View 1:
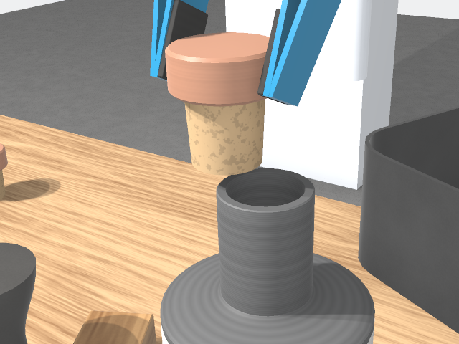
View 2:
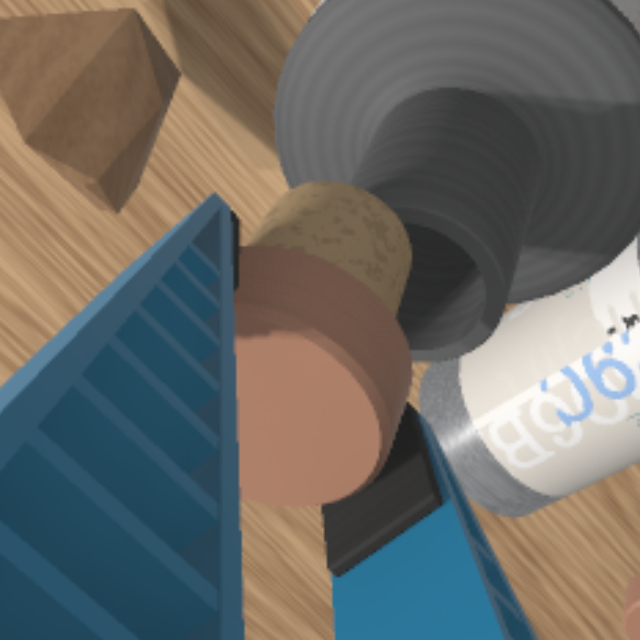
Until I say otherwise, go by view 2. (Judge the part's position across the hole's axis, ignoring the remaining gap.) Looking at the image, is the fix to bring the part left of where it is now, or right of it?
The fix is to bring it right.

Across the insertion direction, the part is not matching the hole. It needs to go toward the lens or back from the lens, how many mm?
Back from the lens, 7 mm.
